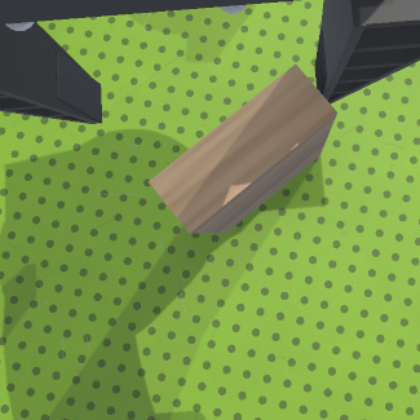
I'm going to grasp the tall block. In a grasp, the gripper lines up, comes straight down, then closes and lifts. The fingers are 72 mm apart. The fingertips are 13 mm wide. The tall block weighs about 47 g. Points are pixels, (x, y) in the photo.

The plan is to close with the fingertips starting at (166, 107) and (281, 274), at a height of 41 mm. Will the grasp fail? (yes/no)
no
